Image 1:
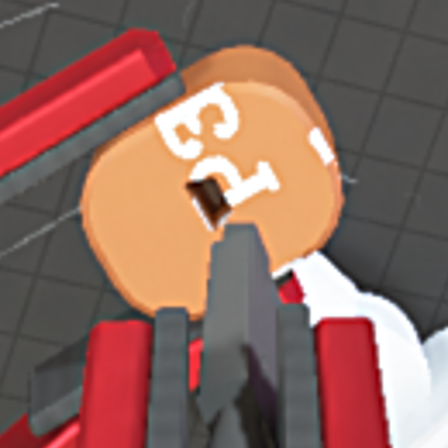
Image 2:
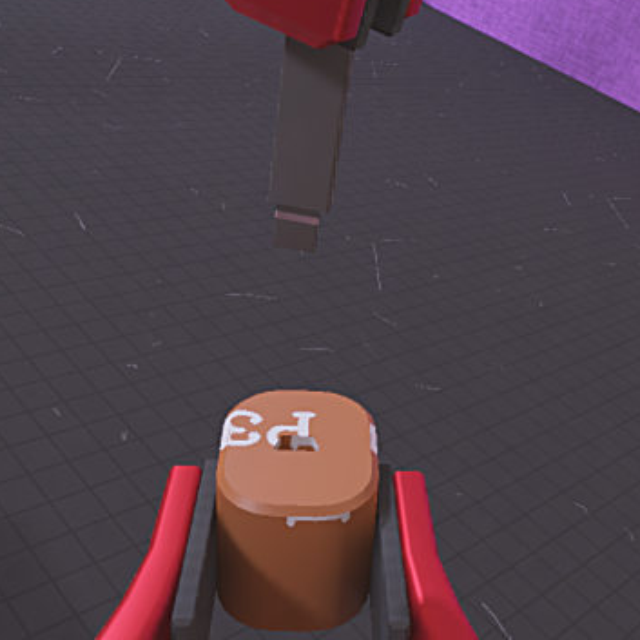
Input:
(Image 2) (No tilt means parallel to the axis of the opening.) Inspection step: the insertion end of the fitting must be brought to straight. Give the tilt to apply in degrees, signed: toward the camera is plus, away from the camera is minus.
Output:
4°
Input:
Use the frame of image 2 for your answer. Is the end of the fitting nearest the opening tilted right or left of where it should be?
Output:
left
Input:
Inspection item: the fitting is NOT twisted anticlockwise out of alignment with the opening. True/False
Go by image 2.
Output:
True
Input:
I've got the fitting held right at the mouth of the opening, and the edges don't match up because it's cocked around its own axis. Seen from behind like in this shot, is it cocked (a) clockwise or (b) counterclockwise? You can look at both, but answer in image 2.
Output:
a
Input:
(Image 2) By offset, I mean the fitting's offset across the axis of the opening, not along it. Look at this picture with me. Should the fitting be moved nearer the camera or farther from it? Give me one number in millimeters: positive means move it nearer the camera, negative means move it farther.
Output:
+5 mm
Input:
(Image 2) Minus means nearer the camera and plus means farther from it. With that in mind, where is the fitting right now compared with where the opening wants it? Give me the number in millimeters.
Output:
+5 mm
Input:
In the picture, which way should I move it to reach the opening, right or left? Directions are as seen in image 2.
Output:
right
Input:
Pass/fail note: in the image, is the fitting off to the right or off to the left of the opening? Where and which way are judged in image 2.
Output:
Off to the left
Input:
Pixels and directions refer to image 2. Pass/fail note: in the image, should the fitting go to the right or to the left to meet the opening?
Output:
To the right
